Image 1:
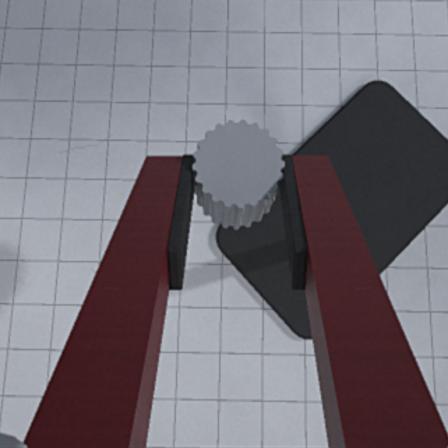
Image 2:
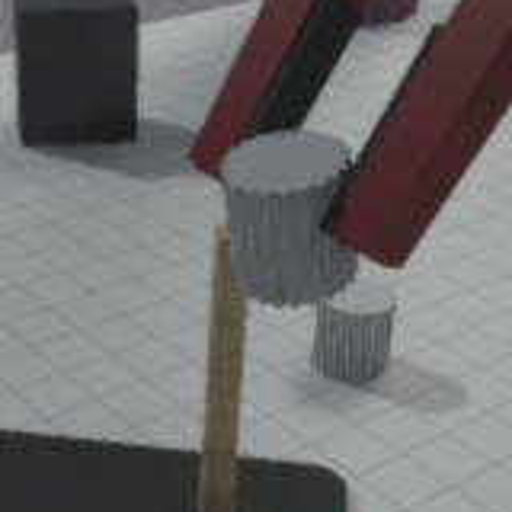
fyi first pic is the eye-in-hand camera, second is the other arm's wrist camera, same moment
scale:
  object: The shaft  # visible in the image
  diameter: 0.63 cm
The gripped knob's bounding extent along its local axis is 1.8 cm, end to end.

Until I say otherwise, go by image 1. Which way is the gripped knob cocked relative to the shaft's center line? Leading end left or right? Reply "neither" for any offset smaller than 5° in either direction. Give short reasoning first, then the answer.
Leading end at (234, 188)
10 mm back along its center line: (236, 174)
If it were straight, that would be at (234, 184)
The difference has a component of 2.2 px right
At about 5.08 px/mm, that's 2.2 / 5.08 = 0.4 mm
Its tail end leans asin(0.4 / 10) = 2° that way, so its leading end points left
So: neither
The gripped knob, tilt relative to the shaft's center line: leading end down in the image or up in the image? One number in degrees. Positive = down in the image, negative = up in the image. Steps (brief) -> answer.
Leading end at (234, 188)
10 mm back along its center line: (236, 174)
If it were straight, that would be at (234, 184)
The difference has a component of 10.1 px up in the image
At about 5.13 px/mm, that's 10.1 / 5.13 = 2.0 mm
Its tail end leans asin(2.0 / 10) = 12° that way, so its leading end points down in the image
So: +12
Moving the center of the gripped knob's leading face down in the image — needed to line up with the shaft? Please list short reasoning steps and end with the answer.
Leading end at (234, 188), shaft at (350, 243)
Gap along the axis ≈ 6.7 mm
Pushed straight on, it lands at (235, 190)
Its miss has a component of 52.3 px up in the image
Scale that way ≈ 4.63 px/mm
Offset = 52.3 / 4.63 = 11.3 mm
So: yes
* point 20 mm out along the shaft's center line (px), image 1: (370, 244)
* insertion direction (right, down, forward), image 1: [0.00, 0.25, 0.97]
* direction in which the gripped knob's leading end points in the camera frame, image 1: [-0.04, 0.44, 0.90]
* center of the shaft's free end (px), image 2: (234, 230)
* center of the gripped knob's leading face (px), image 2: (296, 272)
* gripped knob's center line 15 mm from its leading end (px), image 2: (286, 178)
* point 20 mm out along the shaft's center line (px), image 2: (242, 110)
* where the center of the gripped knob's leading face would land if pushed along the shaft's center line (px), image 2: (292, 314)
